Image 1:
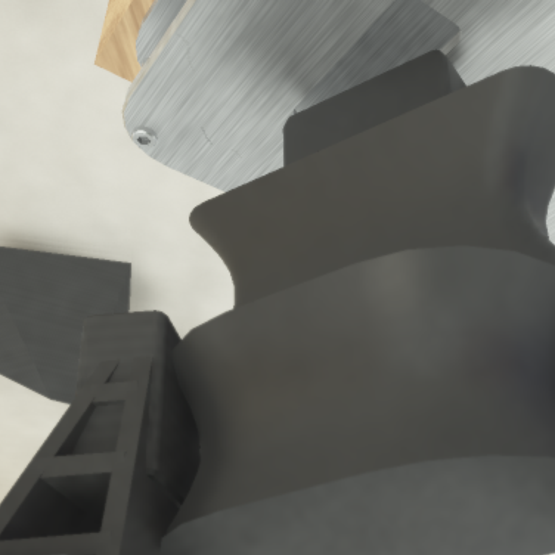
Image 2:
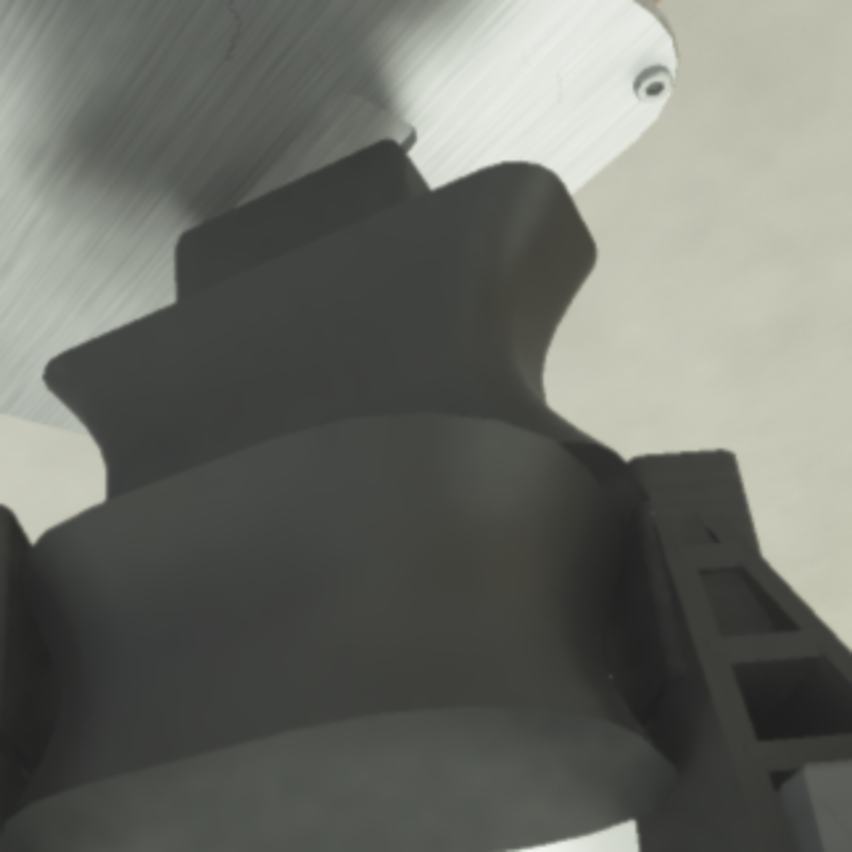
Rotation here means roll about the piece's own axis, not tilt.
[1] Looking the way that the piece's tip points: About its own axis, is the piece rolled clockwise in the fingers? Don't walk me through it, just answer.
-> no
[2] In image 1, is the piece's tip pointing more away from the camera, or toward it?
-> away
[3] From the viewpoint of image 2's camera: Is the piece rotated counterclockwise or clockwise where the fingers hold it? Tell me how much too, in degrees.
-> counterclockwise, 27°
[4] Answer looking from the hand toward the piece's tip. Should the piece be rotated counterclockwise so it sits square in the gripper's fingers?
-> no
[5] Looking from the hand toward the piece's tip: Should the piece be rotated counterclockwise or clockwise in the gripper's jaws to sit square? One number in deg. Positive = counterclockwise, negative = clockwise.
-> -27
